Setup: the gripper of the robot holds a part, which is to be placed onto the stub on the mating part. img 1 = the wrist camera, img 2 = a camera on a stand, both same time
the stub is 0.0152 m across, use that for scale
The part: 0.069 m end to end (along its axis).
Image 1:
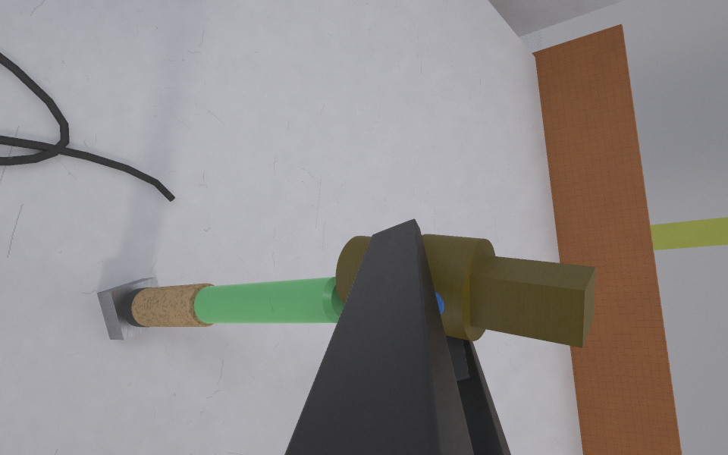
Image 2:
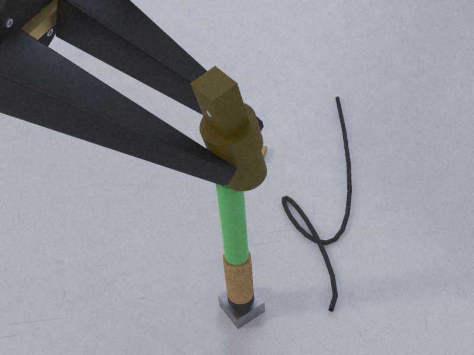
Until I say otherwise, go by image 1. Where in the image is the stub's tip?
(342, 299)
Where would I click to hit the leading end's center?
(356, 271)
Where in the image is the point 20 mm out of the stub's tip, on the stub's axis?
(394, 297)
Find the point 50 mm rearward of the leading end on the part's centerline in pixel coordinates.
(510, 293)
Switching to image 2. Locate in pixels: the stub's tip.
(229, 181)
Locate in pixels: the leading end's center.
(245, 173)
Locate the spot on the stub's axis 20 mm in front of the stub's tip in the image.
(226, 155)
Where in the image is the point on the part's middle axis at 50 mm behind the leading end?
(223, 111)
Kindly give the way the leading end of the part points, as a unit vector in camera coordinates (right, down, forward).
[0.22, 0.58, 0.78]
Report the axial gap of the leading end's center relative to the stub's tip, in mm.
5 mm
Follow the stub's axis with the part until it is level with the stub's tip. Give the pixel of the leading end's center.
(246, 179)
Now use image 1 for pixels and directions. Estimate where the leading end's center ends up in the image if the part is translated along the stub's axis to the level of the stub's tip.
(345, 272)
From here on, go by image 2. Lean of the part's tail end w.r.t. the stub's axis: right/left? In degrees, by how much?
Left, 10°
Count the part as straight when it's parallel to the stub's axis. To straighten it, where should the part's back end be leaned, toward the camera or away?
It should be leaned away from the camera.
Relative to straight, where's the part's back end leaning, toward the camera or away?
It's leaning toward the camera.
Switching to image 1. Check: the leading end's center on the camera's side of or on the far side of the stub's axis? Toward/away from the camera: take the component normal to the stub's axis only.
Far side
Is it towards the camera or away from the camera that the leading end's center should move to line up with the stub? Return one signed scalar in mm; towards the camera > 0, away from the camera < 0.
2
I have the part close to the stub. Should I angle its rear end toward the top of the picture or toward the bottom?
Top
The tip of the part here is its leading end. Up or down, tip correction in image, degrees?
Down 11°
